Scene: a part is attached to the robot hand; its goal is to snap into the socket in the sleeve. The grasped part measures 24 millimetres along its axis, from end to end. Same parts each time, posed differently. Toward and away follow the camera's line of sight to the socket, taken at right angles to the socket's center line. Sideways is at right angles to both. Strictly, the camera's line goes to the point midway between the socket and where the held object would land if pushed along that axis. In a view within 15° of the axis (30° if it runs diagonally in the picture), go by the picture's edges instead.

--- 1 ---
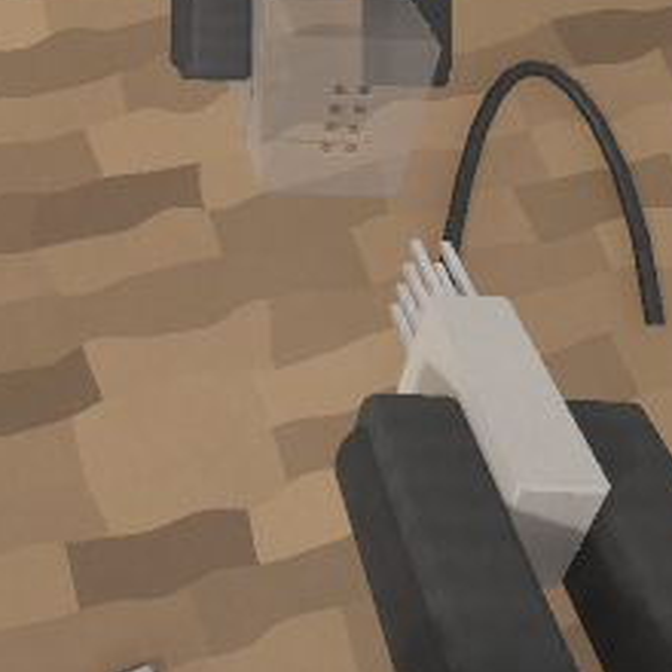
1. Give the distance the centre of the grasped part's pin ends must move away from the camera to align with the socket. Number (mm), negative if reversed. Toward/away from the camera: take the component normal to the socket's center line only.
0.0
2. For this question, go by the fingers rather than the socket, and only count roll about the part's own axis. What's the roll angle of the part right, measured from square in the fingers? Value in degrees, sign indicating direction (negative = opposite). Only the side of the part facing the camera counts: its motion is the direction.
0
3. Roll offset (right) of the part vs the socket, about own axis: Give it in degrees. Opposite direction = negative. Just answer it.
0
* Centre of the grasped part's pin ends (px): [418, 276]
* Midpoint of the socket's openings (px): [346, 120]

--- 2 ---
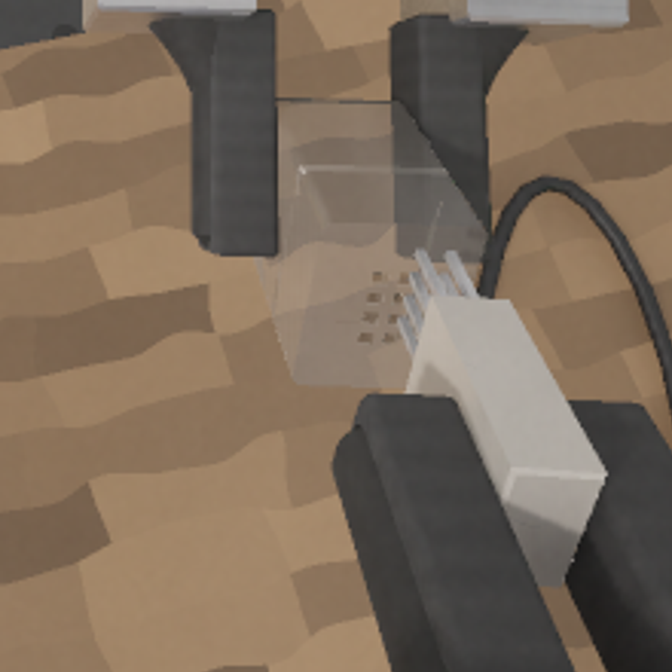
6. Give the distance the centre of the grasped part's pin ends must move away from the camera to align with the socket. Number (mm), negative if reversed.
+8.0
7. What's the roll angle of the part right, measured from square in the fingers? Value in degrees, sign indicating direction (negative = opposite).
0
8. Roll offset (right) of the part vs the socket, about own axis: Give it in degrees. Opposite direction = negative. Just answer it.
0
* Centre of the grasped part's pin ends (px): [425, 287]
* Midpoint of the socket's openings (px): [385, 309]

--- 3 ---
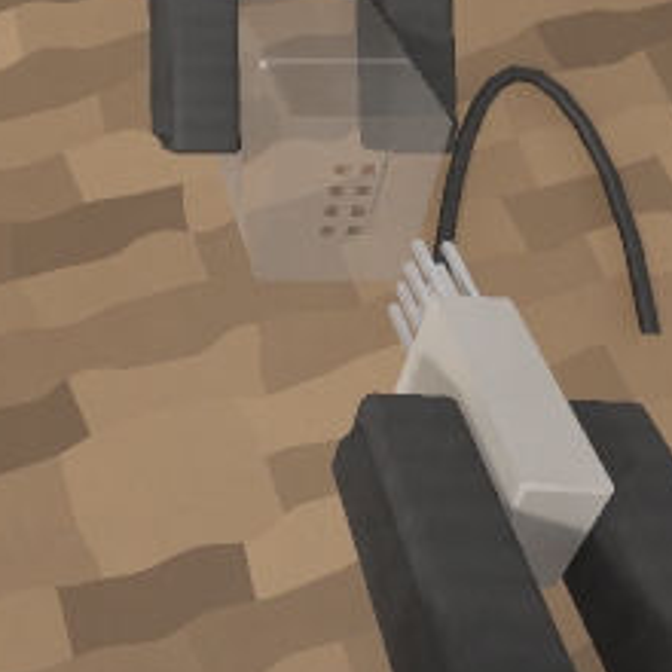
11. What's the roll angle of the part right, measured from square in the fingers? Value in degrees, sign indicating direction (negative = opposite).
+3
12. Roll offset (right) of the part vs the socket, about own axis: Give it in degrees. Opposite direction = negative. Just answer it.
+4
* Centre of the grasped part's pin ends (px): [419, 276]
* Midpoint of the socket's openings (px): [348, 202]

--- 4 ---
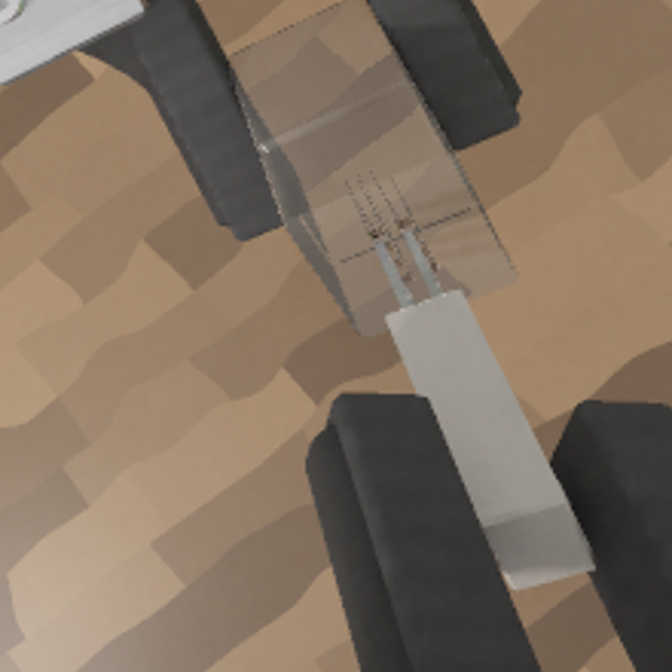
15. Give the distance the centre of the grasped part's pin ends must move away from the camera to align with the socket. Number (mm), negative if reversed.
+3.1
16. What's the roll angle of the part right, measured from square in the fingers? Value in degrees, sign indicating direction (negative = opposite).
-32
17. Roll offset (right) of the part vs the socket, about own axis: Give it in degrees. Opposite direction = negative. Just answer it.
+2
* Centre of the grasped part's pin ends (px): [406, 264]
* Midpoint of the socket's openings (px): [405, 253]

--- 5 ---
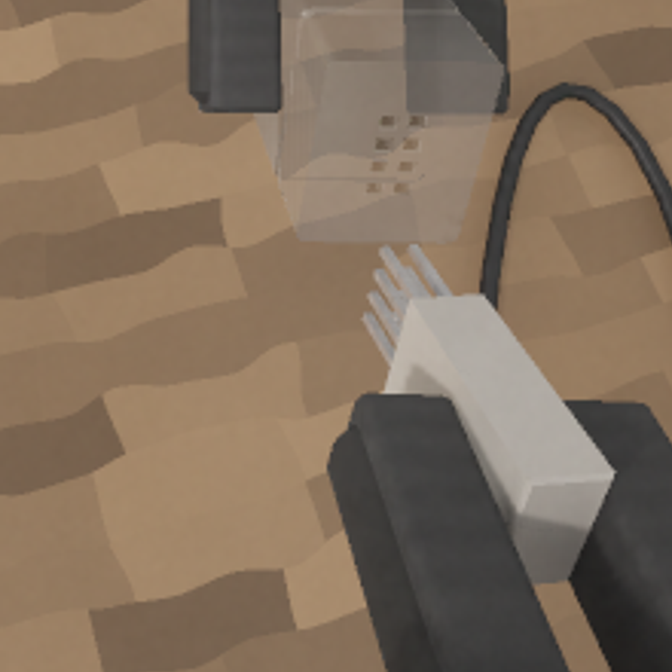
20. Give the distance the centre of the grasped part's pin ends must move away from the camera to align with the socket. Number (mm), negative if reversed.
-5.1
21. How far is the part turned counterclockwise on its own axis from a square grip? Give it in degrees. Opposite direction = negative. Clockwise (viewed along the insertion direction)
0
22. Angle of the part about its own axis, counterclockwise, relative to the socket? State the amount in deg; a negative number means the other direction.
-1
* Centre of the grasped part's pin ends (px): [389, 282]
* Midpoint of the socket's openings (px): [395, 156]

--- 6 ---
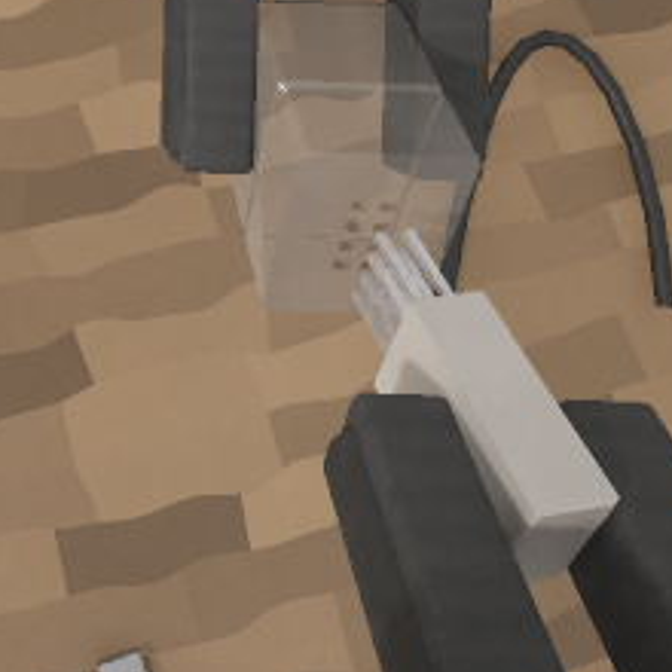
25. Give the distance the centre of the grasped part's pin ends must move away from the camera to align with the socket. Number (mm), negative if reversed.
+1.4
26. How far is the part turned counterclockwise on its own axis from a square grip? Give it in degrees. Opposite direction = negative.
0
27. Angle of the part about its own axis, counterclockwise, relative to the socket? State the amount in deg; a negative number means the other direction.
0
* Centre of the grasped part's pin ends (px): [381, 263]
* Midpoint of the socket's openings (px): [364, 238]

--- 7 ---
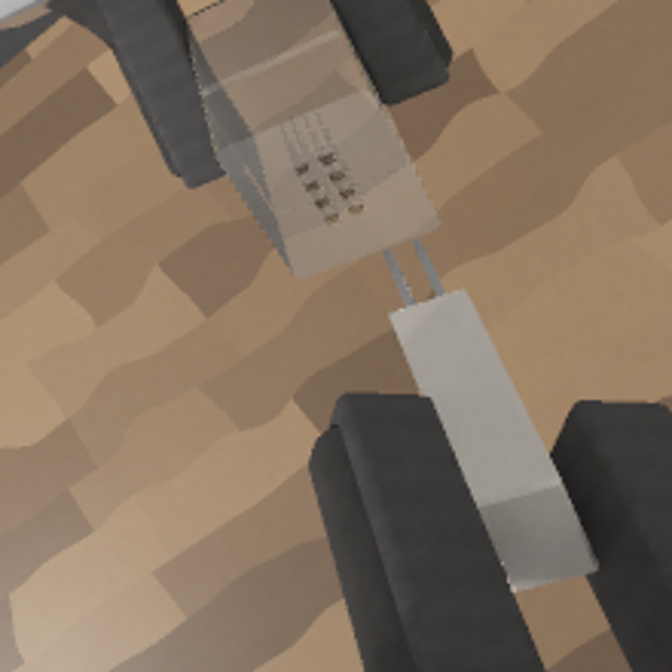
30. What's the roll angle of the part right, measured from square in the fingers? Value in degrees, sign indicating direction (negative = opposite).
-30
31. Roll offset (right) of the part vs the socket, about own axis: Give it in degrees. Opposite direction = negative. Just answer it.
+3
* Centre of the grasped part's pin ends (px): [415, 276]
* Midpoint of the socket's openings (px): [330, 191]

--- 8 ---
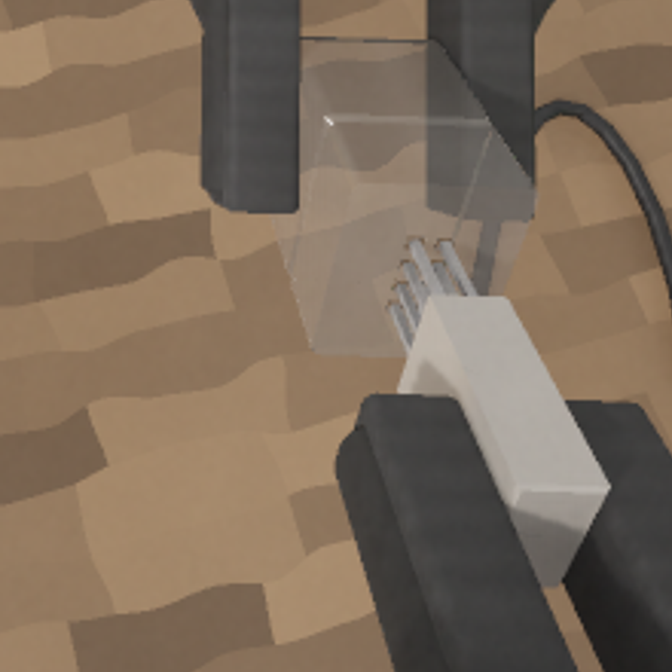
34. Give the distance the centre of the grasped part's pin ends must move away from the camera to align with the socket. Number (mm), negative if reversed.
+0.2
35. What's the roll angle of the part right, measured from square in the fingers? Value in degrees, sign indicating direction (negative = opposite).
0
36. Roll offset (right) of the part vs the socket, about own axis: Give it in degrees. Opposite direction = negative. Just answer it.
0
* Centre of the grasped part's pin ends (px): [418, 276]
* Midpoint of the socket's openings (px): [419, 276]
